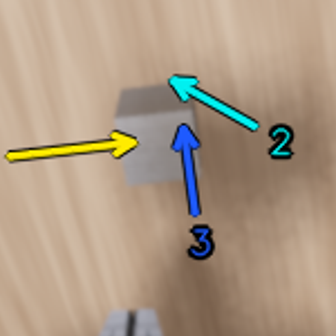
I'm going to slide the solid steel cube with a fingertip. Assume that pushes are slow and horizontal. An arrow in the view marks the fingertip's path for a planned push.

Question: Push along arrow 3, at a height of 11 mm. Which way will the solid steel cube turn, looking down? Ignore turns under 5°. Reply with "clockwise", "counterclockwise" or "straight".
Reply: counterclockwise
